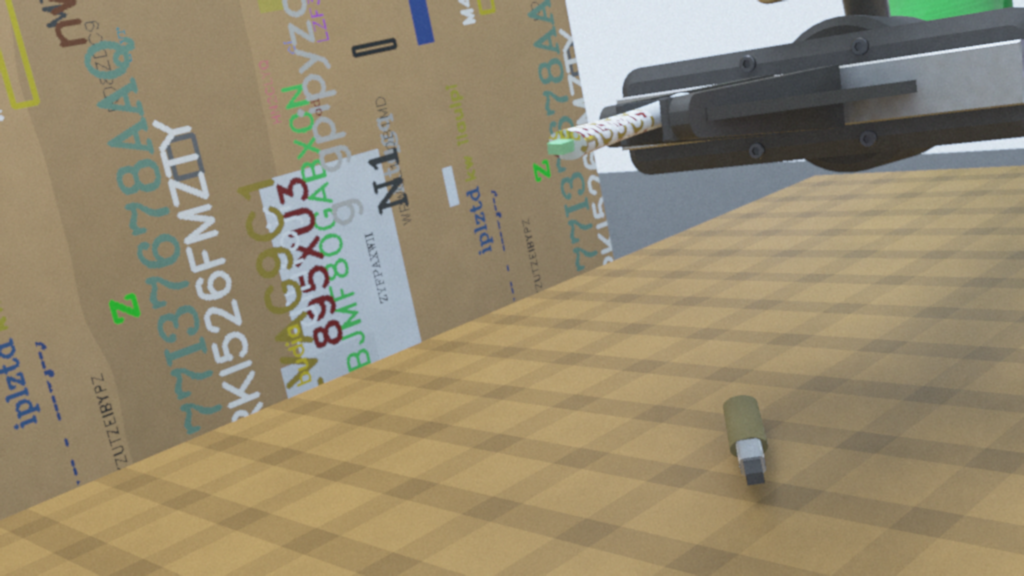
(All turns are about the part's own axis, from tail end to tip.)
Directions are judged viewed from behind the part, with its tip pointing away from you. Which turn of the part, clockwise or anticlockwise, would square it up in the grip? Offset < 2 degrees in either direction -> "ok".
Clockwise
